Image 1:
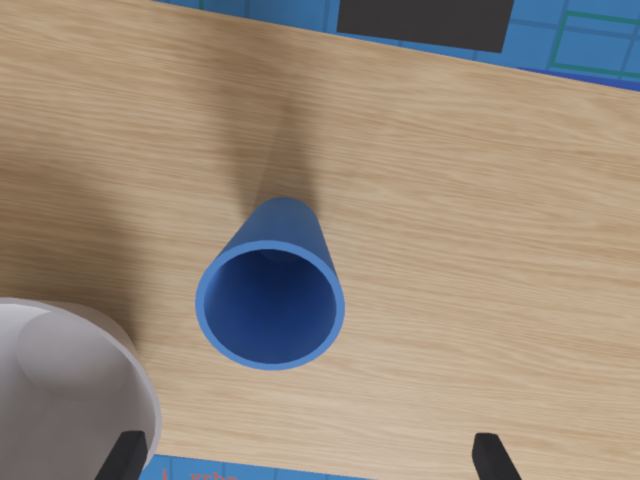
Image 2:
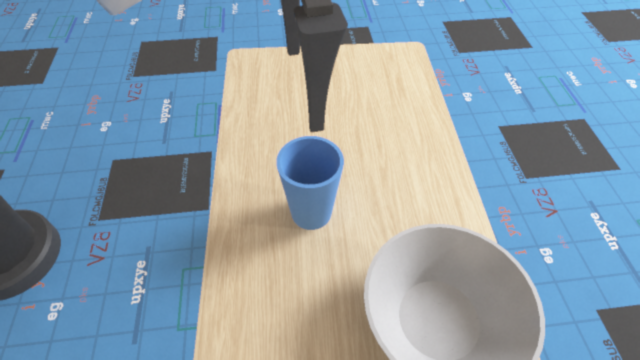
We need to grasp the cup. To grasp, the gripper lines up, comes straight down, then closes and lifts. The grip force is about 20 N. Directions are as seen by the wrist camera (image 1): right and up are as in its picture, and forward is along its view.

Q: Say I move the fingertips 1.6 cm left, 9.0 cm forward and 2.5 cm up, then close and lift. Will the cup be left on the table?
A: No

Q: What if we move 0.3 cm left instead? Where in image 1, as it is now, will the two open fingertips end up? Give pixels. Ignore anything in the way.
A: [136, 442] and [463, 444]

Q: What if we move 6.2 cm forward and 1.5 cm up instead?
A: [205, 335] and [421, 337]

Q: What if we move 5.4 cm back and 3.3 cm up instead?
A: [6, 380] and [593, 384]

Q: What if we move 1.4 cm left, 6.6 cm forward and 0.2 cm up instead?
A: [172, 365] and [384, 367]
